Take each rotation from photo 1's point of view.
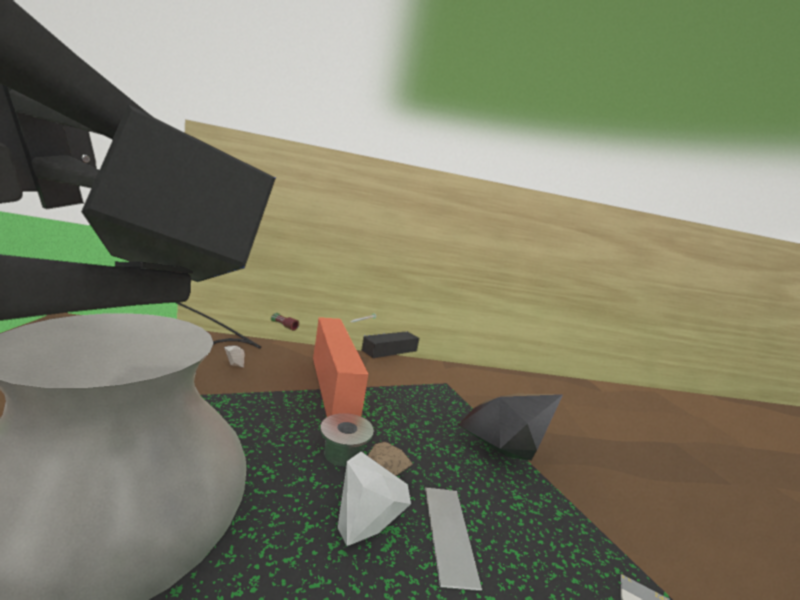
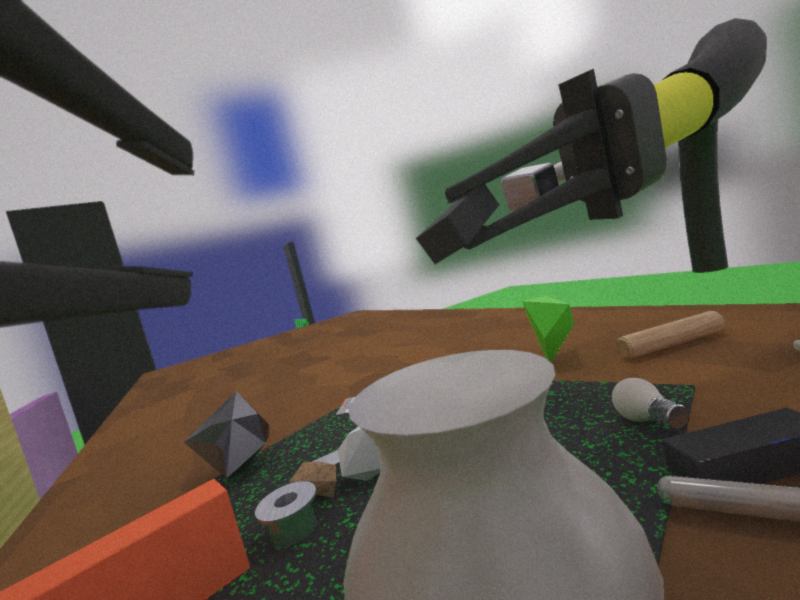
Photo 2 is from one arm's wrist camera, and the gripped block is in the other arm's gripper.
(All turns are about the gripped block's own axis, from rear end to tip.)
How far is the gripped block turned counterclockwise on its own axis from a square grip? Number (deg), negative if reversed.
-17

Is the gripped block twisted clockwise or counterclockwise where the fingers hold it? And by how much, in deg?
clockwise, 17°
